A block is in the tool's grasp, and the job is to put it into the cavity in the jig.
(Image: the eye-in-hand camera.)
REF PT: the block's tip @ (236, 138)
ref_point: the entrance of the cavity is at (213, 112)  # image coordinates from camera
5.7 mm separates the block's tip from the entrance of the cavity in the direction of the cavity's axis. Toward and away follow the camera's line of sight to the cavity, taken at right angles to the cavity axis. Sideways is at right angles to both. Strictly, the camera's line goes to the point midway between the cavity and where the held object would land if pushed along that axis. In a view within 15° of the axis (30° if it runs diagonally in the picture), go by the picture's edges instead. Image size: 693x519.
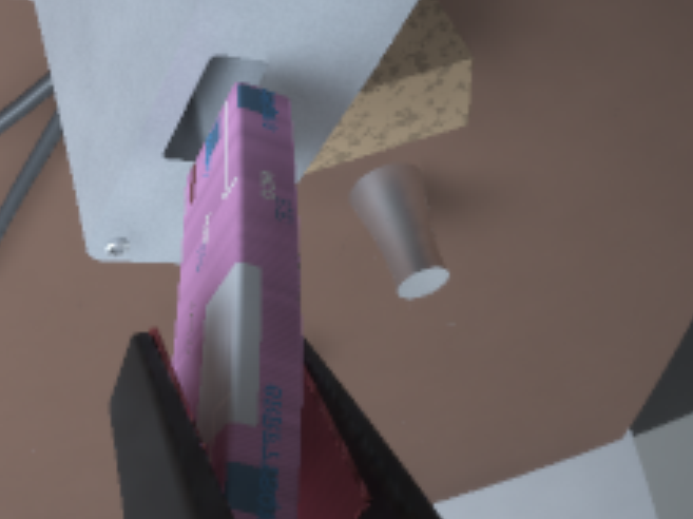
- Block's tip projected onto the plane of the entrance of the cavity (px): (226, 111)
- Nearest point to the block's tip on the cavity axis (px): (222, 139)

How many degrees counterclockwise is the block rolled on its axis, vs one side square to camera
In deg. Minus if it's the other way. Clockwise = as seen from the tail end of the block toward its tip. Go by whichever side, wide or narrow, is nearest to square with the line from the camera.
-22.3

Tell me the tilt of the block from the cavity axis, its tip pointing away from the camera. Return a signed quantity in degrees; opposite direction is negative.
10.9

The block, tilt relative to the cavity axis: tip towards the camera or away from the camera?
Away

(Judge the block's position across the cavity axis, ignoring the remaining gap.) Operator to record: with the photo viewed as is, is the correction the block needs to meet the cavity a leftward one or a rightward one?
Leftward

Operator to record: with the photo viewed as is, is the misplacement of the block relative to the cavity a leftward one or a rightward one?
Rightward

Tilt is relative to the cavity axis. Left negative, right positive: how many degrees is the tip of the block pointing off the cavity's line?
13.2°

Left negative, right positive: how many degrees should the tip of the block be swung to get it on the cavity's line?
-13.2°
